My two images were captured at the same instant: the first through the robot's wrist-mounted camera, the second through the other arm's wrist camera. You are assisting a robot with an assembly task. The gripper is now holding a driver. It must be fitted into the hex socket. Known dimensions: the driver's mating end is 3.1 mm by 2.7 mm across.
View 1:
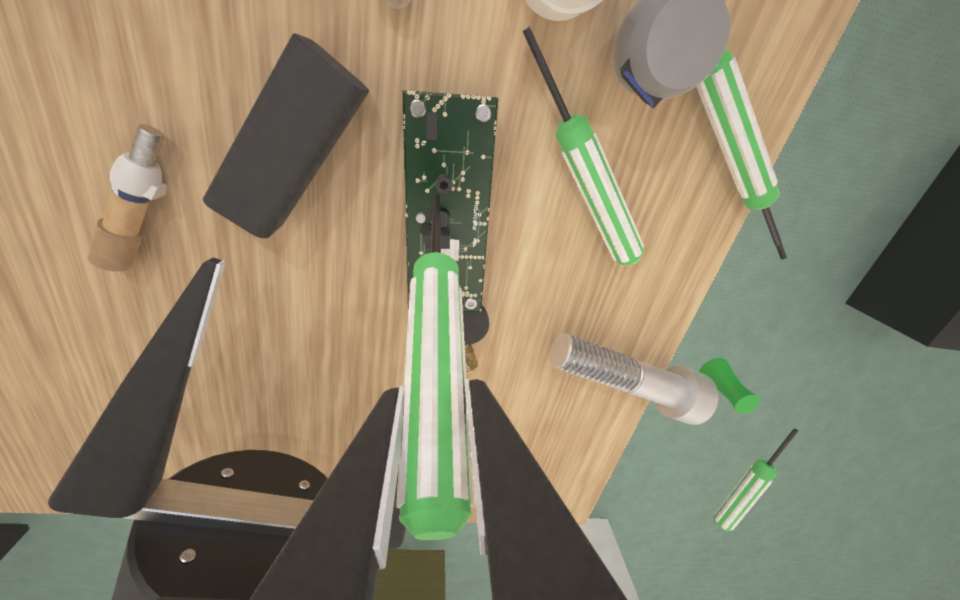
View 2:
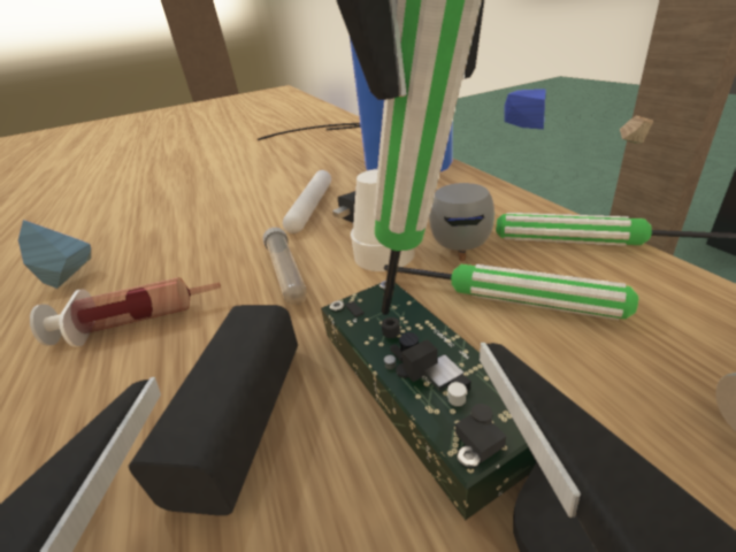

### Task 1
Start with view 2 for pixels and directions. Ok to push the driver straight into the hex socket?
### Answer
No. Swing the driver's back end 9° to the left and 18° further from the camera, pivoting on its leading end. Turn it 7° clockwise, as seen from its back end. Shift the driver 1.3 mm to the right and 3.7 mm further from the camera. Then push it straight in.
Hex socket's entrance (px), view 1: (443, 185)
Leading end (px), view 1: (436, 197)
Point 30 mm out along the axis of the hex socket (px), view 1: (445, 205)
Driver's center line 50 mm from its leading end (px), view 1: (436, 296)
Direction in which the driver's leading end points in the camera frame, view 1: [-0.07, -0.76, 0.65]
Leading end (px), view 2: (385, 311)
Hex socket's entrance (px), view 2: (390, 322)
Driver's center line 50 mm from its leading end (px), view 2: (404, 200)
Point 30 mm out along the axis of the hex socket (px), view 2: (382, 251)
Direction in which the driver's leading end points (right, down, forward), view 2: [-0.06, 0.63, 0.77]
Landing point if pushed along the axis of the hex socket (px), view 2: (387, 329)
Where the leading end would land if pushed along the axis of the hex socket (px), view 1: (436, 192)
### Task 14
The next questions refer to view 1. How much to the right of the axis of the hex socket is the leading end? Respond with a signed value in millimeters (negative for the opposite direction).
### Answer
-3.0
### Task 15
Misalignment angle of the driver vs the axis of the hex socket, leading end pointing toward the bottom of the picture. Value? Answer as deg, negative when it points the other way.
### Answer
-20
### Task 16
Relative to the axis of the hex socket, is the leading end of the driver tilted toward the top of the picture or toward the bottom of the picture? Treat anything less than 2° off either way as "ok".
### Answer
Up
